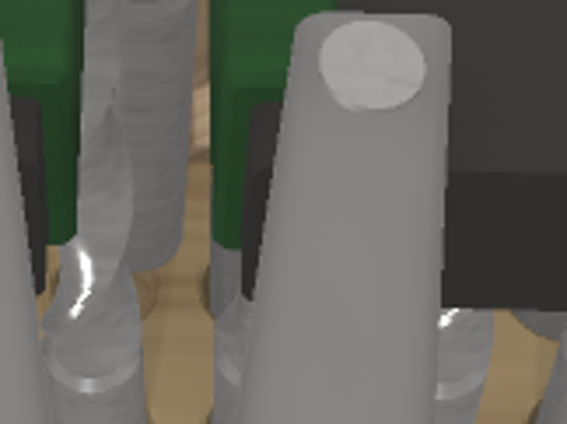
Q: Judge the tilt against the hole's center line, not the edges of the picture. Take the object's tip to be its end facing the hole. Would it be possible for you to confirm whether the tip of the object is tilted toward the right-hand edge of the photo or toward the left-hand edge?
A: It is tilted toward the left-hand edge.

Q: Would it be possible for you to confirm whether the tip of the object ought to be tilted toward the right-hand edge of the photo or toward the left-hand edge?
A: It ought to be tilted toward the right-hand edge.

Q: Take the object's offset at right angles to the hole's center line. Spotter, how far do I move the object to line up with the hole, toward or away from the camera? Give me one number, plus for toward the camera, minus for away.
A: -2 mm

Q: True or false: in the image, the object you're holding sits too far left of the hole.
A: False
